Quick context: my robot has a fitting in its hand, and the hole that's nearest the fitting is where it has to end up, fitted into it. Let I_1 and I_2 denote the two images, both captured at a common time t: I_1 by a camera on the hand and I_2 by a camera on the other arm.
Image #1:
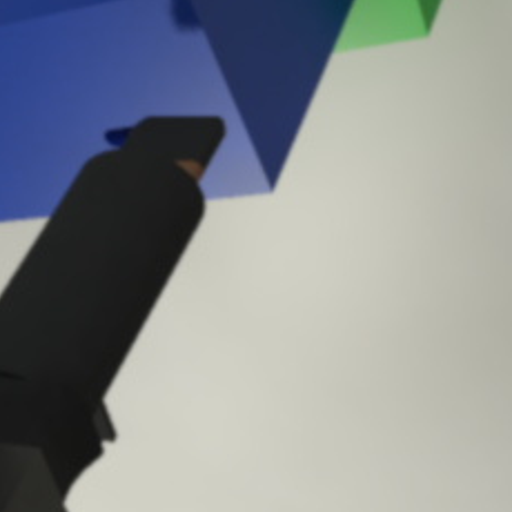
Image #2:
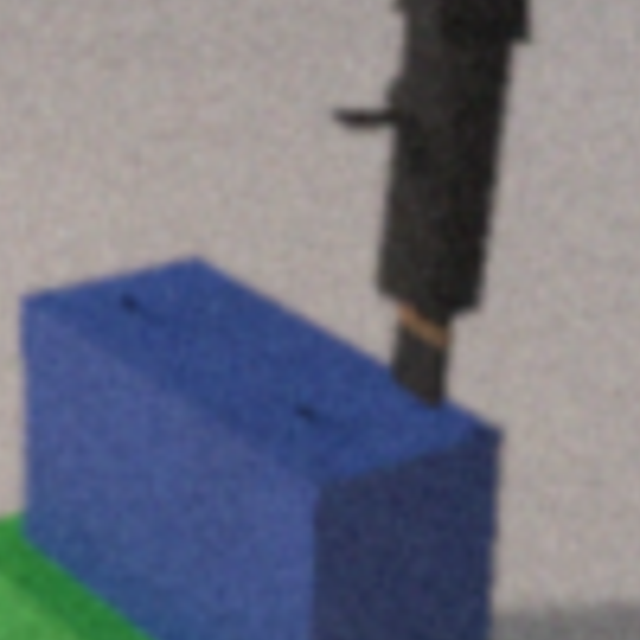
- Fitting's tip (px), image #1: [183, 123]
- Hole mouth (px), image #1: [145, 133]
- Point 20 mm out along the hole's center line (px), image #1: [85, 255]
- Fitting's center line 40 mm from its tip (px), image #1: [30, 380]
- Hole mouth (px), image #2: [327, 424]
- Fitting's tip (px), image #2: [416, 394]
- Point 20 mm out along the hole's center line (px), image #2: [333, 270]
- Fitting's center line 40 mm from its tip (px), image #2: [456, 64]
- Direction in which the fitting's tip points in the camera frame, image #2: [-0.12, 0.94, 0.32]
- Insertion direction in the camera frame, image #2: [-0.06, 0.93, 0.37]
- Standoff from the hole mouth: 7 mm
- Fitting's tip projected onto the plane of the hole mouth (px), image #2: [413, 443]
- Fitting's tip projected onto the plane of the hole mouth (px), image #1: [202, 83]

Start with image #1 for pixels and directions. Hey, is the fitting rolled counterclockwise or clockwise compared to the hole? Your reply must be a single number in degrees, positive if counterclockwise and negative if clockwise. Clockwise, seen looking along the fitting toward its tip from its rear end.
-8

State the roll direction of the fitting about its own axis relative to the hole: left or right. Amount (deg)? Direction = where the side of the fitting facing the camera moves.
Right, 8°

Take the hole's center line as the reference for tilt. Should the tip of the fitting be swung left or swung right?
It should be swung left.

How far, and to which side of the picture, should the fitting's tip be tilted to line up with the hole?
4° to the left

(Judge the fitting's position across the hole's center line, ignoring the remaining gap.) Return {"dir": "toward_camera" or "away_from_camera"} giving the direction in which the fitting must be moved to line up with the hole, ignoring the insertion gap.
{"dir": "away_from_camera"}

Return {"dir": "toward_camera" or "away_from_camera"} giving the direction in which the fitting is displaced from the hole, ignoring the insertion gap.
{"dir": "toward_camera"}

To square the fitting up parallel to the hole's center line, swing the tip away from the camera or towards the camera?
Towards

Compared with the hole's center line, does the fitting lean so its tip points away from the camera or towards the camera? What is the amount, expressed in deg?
Away, 3°

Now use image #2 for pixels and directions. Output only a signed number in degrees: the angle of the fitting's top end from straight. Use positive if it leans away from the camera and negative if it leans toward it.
3

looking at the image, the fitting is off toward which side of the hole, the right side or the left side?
the right side

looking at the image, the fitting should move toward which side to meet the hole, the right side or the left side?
the left side
